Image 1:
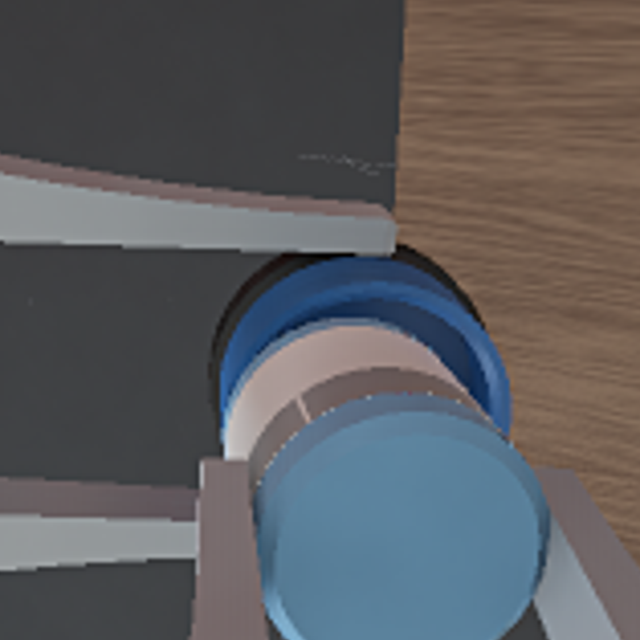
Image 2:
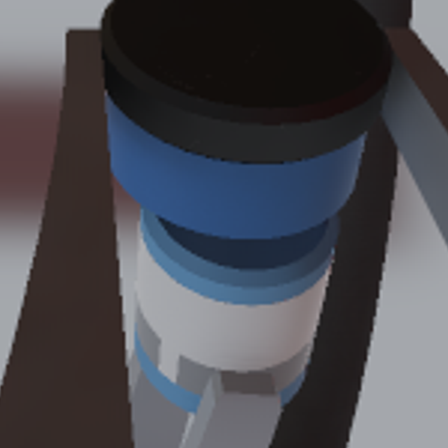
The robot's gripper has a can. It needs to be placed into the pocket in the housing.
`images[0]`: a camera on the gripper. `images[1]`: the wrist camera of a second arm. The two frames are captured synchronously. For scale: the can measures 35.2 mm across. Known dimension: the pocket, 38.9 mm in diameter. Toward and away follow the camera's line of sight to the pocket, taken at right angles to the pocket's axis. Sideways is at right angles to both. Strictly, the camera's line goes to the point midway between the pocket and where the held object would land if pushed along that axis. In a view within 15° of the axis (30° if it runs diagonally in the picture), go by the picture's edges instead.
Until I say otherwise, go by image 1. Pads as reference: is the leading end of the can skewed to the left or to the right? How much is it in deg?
3 degrees left
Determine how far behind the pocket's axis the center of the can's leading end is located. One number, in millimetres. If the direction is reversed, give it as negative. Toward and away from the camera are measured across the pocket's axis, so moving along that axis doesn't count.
-4.0
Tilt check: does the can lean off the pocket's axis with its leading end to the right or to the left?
left
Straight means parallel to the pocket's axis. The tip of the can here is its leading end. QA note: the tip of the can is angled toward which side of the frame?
Left
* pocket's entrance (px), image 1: (367, 422)
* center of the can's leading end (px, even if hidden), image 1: (339, 428)
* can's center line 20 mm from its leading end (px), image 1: (366, 481)
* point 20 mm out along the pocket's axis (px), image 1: (390, 473)
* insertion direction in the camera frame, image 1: [-0.02, -0.37, 0.93]
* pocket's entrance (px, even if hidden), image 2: (228, 146)
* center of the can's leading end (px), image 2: (239, 200)
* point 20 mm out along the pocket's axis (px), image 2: (218, 226)
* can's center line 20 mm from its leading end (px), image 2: (229, 273)
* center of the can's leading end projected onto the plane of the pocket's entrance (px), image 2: (244, 168)
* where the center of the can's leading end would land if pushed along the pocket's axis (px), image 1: (332, 410)
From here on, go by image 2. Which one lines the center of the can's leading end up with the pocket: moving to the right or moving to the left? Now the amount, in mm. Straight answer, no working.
3.2 mm left
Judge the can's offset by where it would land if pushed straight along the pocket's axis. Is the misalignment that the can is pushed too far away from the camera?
No
